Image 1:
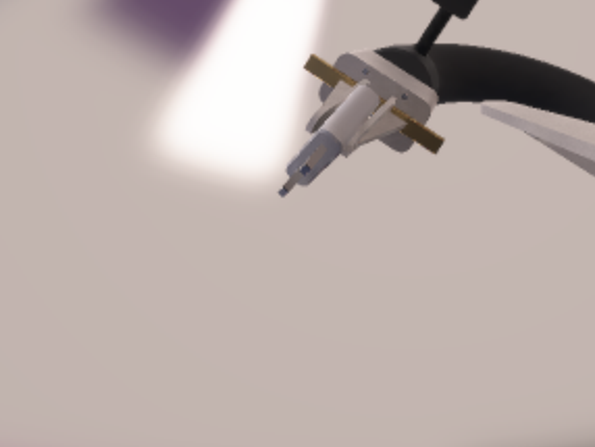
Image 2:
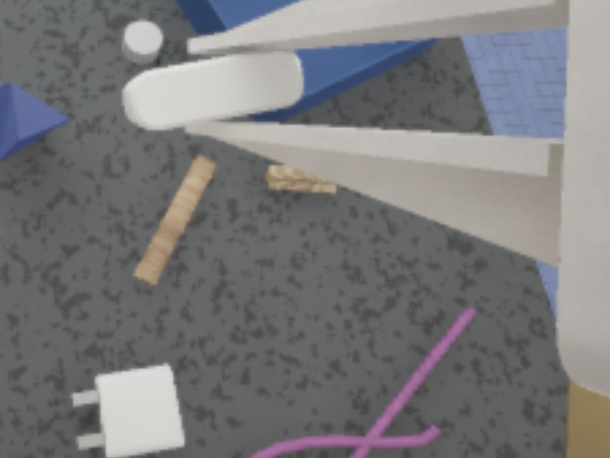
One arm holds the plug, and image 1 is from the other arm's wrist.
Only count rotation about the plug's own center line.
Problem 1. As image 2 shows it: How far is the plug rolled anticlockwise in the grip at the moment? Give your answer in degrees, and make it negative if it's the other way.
12
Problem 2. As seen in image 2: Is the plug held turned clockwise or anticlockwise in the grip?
Anticlockwise
